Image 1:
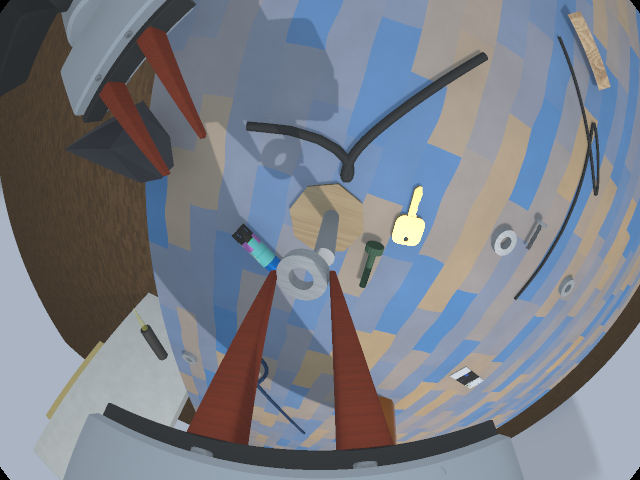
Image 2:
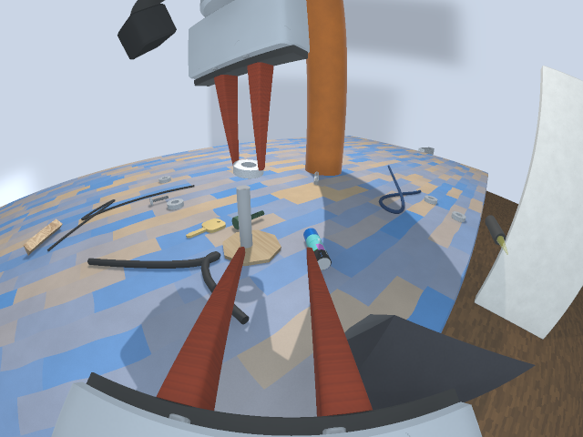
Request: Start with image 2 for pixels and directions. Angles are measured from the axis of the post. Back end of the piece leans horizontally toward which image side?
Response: Right
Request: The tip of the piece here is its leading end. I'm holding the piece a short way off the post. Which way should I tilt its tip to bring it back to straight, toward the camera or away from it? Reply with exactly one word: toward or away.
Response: toward
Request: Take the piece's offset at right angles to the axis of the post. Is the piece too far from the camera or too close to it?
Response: Too close to the camera, by 5.5 mm.
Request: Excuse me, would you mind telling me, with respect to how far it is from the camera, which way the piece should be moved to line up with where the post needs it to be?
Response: Farther from the camera
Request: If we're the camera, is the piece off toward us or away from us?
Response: toward us
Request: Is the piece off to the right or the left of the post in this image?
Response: The right
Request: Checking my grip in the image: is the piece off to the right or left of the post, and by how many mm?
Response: Right, 4.7 mm
